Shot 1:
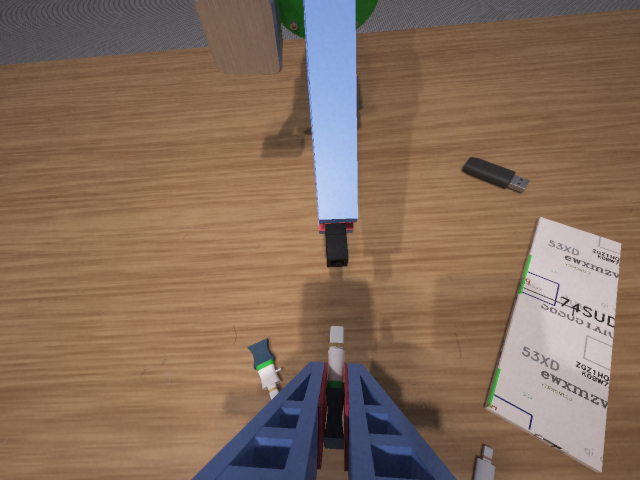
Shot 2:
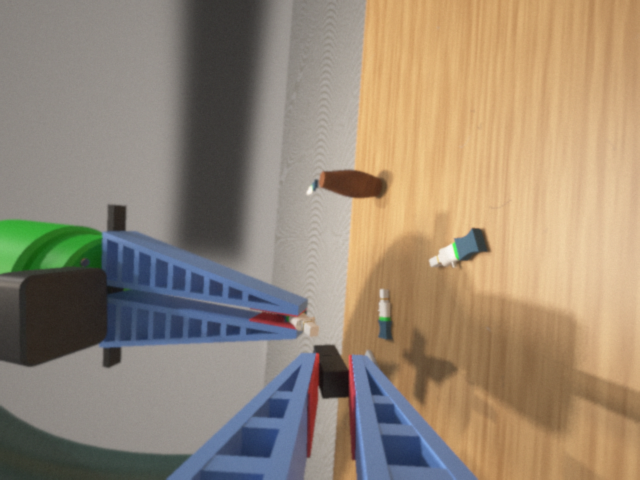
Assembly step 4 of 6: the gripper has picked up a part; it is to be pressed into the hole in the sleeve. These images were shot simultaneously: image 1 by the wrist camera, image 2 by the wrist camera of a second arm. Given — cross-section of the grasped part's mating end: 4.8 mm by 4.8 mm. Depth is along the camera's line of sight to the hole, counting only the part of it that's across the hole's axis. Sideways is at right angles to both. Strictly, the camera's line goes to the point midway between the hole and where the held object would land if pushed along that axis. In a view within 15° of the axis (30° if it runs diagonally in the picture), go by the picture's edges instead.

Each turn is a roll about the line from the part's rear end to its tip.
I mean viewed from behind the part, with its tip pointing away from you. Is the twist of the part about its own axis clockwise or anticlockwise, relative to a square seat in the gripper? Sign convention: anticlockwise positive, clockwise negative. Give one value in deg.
0.0

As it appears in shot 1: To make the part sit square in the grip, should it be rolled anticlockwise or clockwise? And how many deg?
0.0°
